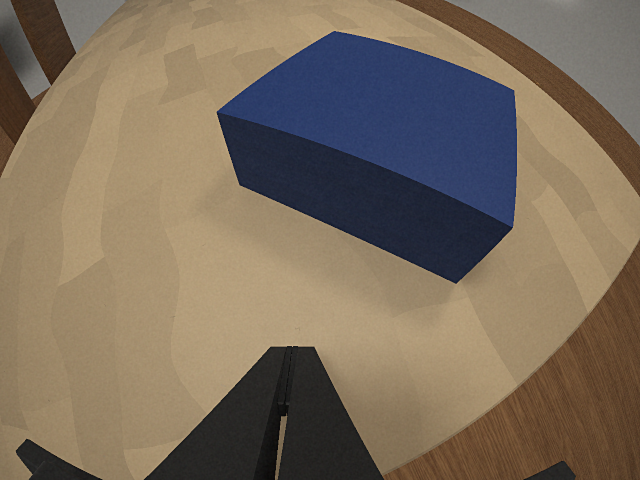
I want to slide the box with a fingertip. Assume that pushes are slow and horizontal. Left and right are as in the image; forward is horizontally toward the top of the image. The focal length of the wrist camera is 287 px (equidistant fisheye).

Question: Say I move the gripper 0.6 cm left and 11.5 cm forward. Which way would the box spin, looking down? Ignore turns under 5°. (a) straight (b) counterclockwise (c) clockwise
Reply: c

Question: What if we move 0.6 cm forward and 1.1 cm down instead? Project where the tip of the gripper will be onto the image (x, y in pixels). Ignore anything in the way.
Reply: (295, 341)
